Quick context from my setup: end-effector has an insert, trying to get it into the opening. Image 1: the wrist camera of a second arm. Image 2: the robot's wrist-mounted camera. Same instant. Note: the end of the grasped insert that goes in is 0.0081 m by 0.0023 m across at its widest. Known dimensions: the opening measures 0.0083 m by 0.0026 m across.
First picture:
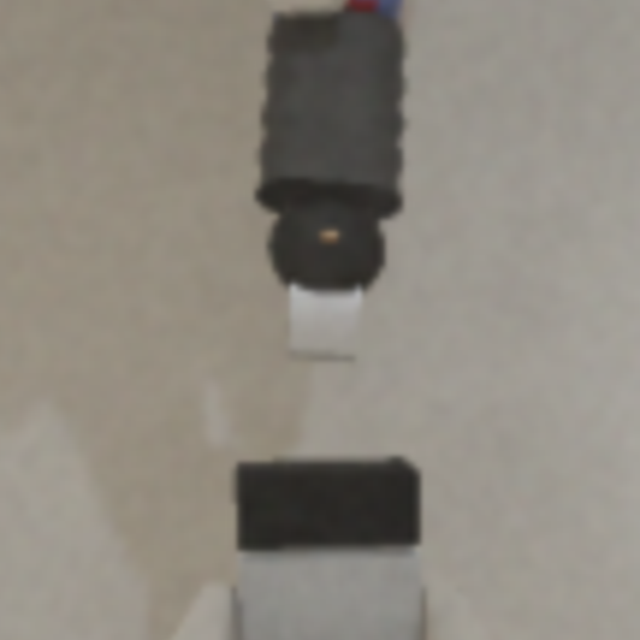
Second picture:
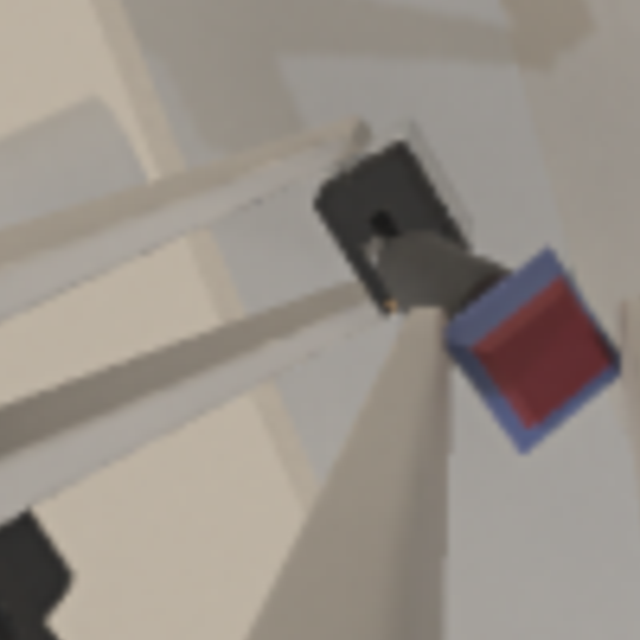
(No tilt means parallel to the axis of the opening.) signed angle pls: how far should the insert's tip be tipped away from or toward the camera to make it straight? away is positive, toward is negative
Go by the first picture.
+24°
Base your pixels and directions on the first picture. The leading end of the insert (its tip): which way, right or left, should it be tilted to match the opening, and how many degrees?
Right, 3°
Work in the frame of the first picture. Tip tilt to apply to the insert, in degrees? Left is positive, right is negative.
-3°
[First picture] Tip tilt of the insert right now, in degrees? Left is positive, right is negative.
+3°
